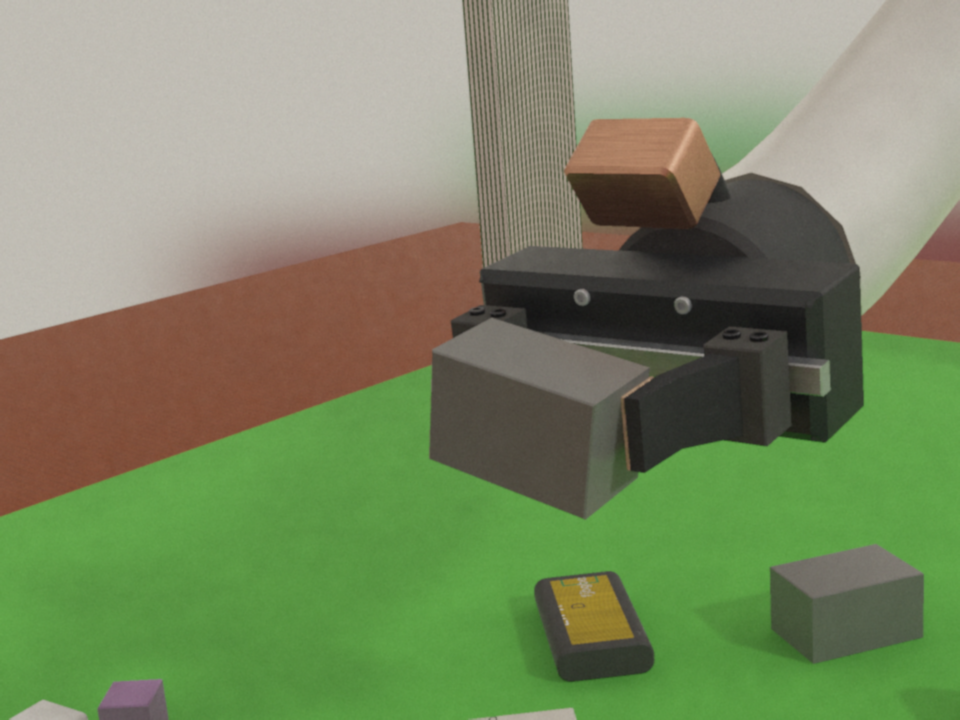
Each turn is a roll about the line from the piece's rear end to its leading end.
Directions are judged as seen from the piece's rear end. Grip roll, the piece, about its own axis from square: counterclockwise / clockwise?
counterclockwise
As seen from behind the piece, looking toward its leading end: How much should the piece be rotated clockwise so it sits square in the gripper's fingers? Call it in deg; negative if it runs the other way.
11
